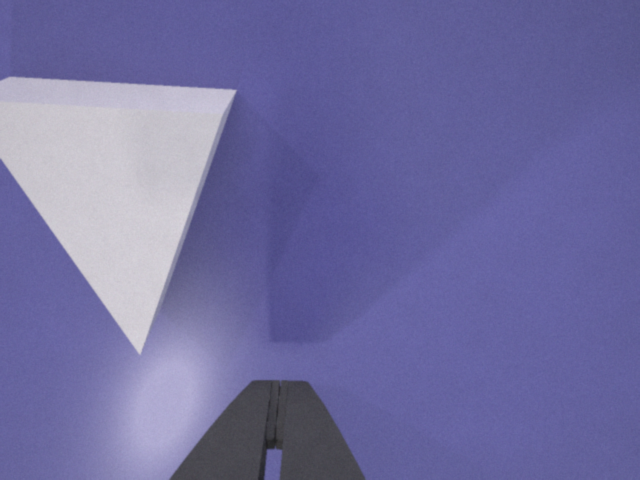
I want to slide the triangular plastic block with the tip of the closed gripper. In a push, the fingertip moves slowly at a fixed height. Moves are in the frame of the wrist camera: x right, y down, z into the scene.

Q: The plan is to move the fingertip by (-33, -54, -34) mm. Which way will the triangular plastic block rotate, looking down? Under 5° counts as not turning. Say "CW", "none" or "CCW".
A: CW

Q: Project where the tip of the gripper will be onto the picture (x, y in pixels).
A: (129, 196)
